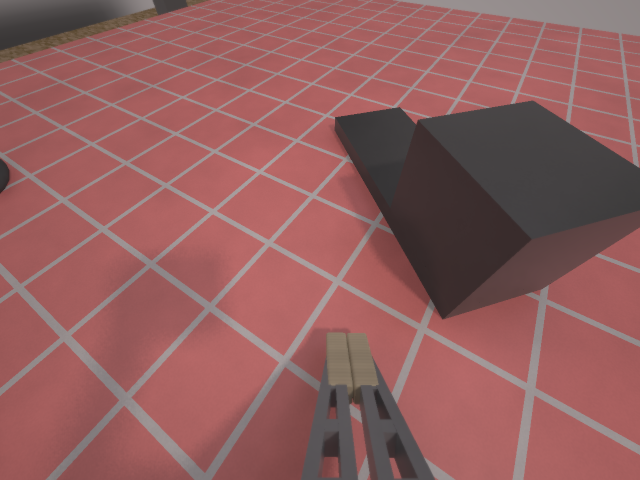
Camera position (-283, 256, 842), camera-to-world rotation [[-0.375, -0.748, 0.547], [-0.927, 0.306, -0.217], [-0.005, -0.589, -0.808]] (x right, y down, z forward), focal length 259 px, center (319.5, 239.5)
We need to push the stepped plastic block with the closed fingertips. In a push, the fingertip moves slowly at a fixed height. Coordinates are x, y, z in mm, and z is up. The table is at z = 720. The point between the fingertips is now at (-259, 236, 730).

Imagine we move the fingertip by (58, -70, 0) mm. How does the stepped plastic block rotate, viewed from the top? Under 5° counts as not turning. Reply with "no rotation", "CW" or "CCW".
CW

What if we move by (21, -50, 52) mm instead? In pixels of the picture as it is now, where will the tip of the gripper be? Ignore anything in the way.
(465, 182)

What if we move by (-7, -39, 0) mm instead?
(433, 321)
